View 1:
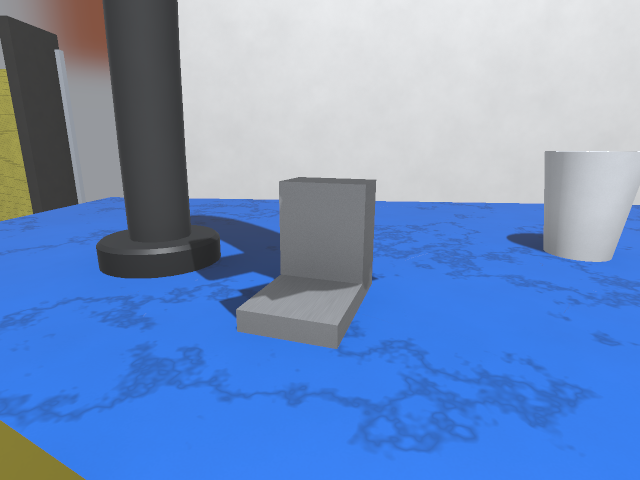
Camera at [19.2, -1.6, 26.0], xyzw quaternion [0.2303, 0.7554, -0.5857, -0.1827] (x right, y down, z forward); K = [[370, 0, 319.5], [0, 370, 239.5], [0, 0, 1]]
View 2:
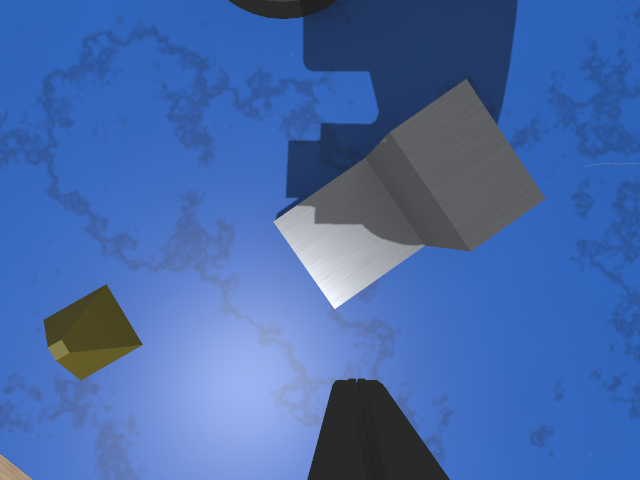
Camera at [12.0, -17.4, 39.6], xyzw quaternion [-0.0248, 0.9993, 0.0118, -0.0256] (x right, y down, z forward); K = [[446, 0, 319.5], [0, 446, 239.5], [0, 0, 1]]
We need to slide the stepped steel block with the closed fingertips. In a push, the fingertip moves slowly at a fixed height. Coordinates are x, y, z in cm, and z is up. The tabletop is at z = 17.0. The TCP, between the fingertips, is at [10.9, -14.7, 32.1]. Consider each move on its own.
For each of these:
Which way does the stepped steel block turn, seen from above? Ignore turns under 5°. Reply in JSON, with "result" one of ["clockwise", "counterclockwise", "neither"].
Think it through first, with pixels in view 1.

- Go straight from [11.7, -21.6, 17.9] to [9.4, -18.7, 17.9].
Center of mass: [323, 249]
Path: [234, 284] to [292, 292]
Looking along the push, its line passes 2.5 cm right of the center of mass.
Pushing on the right turns it counterclockwise.
Answer: {"result": "counterclockwise"}

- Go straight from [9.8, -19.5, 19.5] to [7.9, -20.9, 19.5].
Center of mass: [323, 249]
Path: [278, 262] to [294, 251]
Looking along the push, its line passes 2.0 cm left of the center of mass.
Pushing on the left turns it clockwise.
Answer: {"result": "clockwise"}

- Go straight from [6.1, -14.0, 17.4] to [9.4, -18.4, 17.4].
Center of mass: [323, 249]
Path: [392, 315] to [295, 301]
Looking along the push, its line passes 2.6 cm left of the center of mass.
Pushing on the left turns it clockwise.
Answer: {"result": "clockwise"}

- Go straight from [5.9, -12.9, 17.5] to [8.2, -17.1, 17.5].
Center of mass: [323, 249]
Path: [412, 322] to [325, 303]
Looking along the push, its line passes 2.3 cm left of the center of mass.
Pushing on the left turns it clockwise.
Answer: {"result": "clockwise"}

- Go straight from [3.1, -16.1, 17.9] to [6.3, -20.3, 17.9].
Center of mass: [323, 249]
Path: [404, 283] to [320, 273]
Looking along the push, its line passes 1.0 cm right of the center of mass.
Pushing on the right turns it counterclockwise.
Answer: {"result": "counterclockwise"}

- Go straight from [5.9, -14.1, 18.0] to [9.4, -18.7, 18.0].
Center of mass: [323, 249]
Path: [394, 304] to [291, 290]
Looking along the push, its line passes 2.5 cm left of the center of mass.
Pushing on the left turns it clockwise.
Answer: {"result": "clockwise"}

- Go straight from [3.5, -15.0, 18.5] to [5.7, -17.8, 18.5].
Center of mass: [323, 249]
Path: [414, 280] to [353, 273]
The line of the push goes through the center of mass.
That leaves almost no lever to turn it.
Answer: {"result": "neither"}

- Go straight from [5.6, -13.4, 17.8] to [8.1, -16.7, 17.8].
Center of mass: [323, 249]
Path: [409, 311] to [331, 300]
Looking along the push, its line passes 2.6 cm left of the center of mass.
Pushing on the left turns it clockwise.
Answer: {"result": "clockwise"}
